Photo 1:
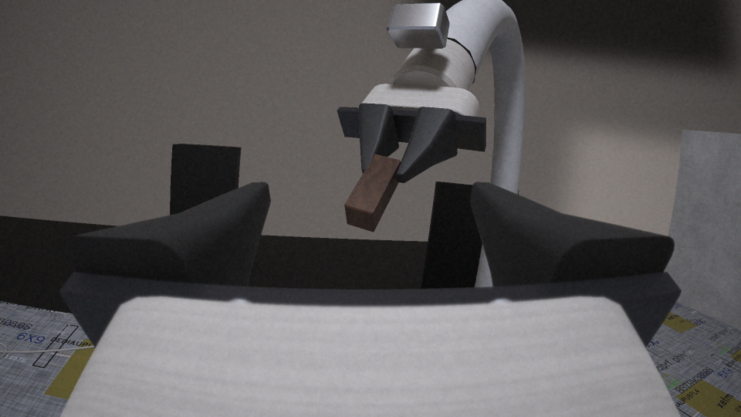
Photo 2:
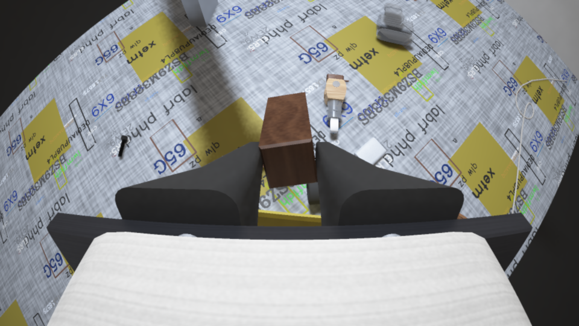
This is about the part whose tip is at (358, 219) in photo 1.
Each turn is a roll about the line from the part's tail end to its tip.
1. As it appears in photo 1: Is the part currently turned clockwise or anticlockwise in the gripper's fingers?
Clockwise
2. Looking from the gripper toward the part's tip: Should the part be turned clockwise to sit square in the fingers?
Yes
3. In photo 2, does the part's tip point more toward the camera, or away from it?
Away
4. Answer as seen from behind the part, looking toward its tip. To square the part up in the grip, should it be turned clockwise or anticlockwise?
Clockwise
